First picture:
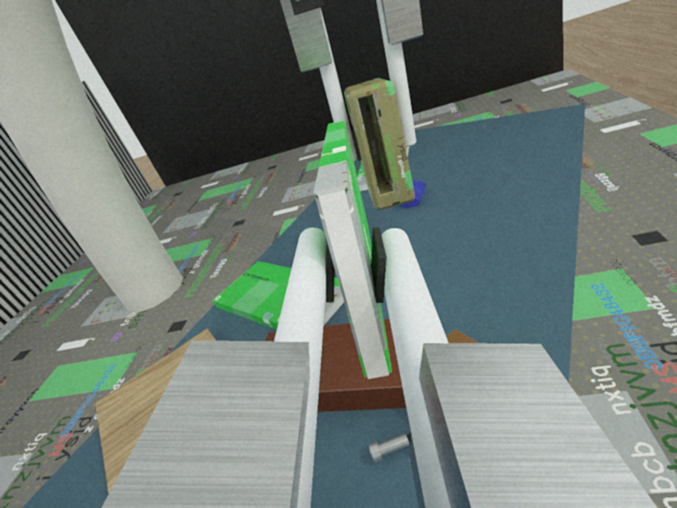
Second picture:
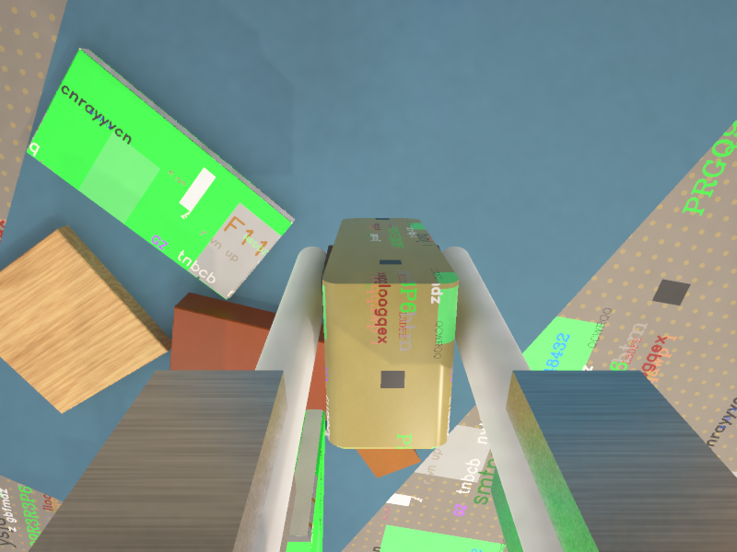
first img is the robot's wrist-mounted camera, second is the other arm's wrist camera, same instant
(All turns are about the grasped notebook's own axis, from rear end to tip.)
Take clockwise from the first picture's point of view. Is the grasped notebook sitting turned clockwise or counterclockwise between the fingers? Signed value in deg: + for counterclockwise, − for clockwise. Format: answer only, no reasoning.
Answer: 14
